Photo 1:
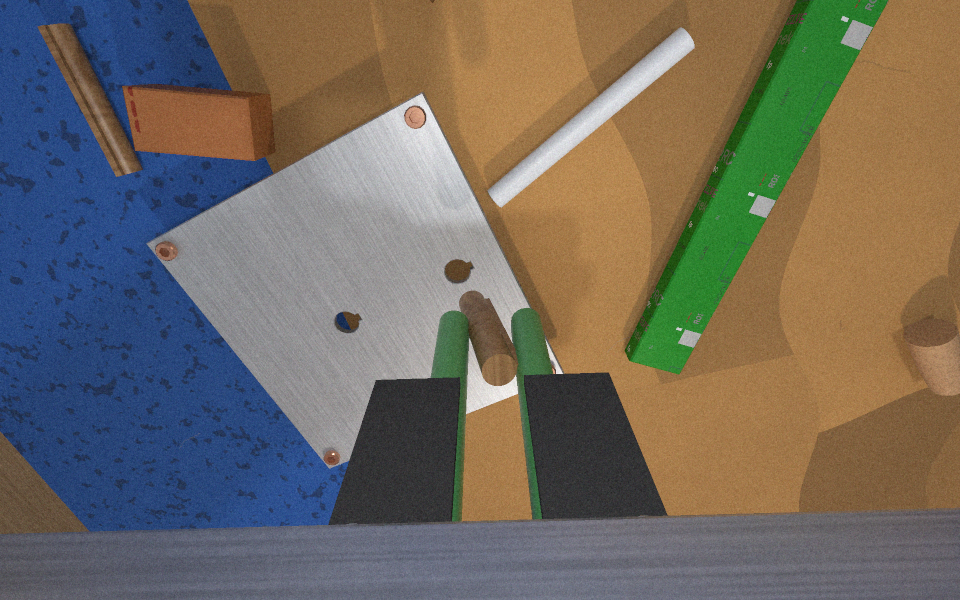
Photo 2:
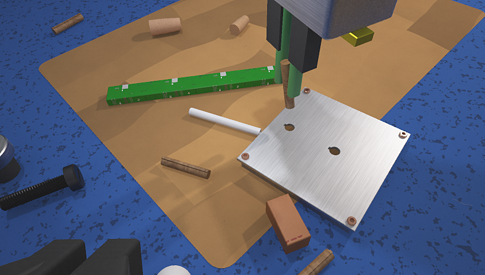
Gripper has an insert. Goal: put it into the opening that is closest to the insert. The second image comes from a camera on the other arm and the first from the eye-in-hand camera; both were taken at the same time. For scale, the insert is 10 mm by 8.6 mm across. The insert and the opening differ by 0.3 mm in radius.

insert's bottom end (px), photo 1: (472, 303)
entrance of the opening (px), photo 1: (457, 271)
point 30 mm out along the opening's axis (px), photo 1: (452, 308)
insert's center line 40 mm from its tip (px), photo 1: (495, 359)
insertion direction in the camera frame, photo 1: [0.01, -0.43, 0.90]
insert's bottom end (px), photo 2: (290, 106)
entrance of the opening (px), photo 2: (289, 127)
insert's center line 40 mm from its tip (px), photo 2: (286, 68)
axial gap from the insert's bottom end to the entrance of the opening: 21.9 mm
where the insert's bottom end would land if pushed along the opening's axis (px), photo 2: (288, 122)
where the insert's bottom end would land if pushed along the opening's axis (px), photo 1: (473, 276)

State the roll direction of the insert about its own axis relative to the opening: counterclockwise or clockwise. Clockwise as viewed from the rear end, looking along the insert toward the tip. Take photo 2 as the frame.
clockwise

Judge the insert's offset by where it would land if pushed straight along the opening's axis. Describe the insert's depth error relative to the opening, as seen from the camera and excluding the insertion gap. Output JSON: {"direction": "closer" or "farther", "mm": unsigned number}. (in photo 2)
{"direction": "farther", "mm": 5.8}

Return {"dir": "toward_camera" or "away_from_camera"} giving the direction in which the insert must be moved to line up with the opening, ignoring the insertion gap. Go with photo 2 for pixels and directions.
{"dir": "toward_camera"}

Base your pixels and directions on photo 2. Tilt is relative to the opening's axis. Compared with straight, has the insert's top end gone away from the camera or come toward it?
Away

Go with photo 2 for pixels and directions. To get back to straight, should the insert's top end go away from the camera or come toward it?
Toward

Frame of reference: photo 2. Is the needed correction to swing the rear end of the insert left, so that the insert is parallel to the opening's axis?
no

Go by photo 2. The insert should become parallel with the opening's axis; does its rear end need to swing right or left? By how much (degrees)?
right, 9°

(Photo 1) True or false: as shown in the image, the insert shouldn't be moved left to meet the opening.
False

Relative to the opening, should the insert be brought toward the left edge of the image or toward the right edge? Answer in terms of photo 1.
It should be brought toward the left edge.

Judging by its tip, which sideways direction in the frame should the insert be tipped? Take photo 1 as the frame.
Right

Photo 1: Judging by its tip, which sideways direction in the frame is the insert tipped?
Left

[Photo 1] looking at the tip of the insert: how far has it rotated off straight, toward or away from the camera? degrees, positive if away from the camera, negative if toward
+6°

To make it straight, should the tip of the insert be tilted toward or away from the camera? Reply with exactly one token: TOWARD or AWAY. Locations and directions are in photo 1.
TOWARD
